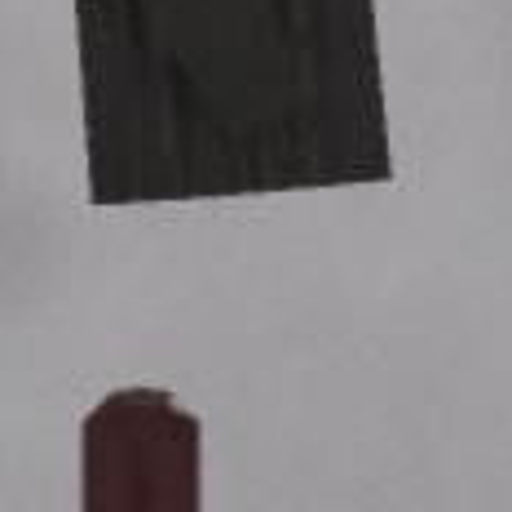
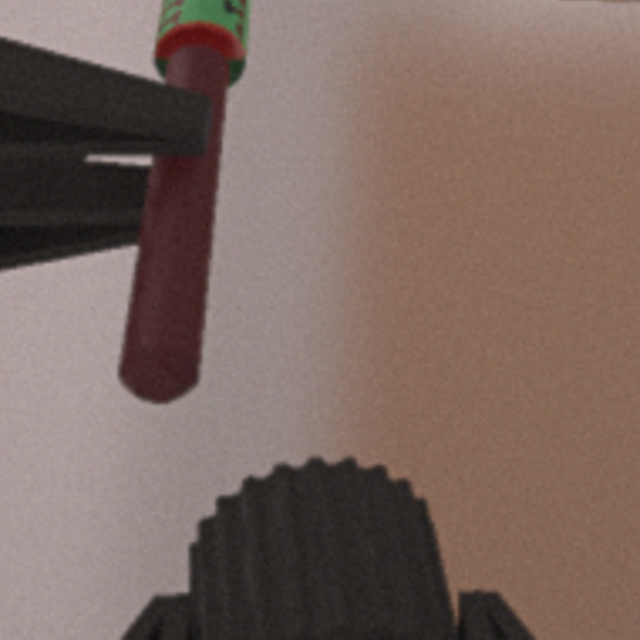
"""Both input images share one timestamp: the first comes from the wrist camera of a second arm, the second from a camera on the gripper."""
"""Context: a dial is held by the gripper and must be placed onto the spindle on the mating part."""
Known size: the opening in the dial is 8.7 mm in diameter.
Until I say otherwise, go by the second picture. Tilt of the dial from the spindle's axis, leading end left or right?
left
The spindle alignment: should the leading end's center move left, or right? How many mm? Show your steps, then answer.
Leading end at (312, 548), spindle at (157, 388)
Gap along the axis ≈ 12.0 mm
Pushed straight on, it lands at (313, 441)
Its miss has a component of 159.4 px right
Scale that way ≈ 9.71 px/mm
Offset = 159.4 / 9.71 = 16.4 mm
So: left, 16.4 mm
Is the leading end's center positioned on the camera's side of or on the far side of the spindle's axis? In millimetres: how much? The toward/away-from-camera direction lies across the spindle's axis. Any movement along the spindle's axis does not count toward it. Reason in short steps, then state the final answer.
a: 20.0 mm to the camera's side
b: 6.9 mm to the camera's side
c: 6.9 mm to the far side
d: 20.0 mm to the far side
The second picture: leading end at (312, 548), spindle at (157, 388)
The first picture: leading end at (241, 192), spindle at (140, 396)
Let g be the gap along the axis, d the offset away from the second picture's camera, and s the offset to the right in the second picture
s ≈ 16.4 mm
In the second picture it looks 13.0 mm out along the axis: 0.77 g + 0.64 d - 0.04 s = 13.0
In the first picture it looks 8.0 mm across the axis (right is positive): 1.0 d + 0.07 s = 8.0
Solving: g = 12.0 mm, d = 6.9 mm
So: c
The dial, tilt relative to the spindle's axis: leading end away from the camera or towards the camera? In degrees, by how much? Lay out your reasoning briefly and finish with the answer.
If it were straight, the dial would be seen about 56° from end-on
It's seen about 51° from end-on
Its tail end leans 56 - 51 = 5° towards the camera, so its leading end points away from the camera
So: away, 5°
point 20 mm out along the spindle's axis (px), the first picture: (140, 109)
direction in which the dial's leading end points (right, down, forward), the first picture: [0.09, 0.98, -0.18]
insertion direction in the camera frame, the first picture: [0.00, 1.00, -0.06]
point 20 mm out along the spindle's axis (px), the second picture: (132, 574)
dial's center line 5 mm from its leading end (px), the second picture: (318, 594)
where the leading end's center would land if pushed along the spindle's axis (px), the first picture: (242, 346)
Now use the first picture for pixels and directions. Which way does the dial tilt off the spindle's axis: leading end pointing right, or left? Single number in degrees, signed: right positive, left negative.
5
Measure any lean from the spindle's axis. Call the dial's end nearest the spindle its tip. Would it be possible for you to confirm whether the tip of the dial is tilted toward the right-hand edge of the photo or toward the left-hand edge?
It is tilted toward the right-hand edge.
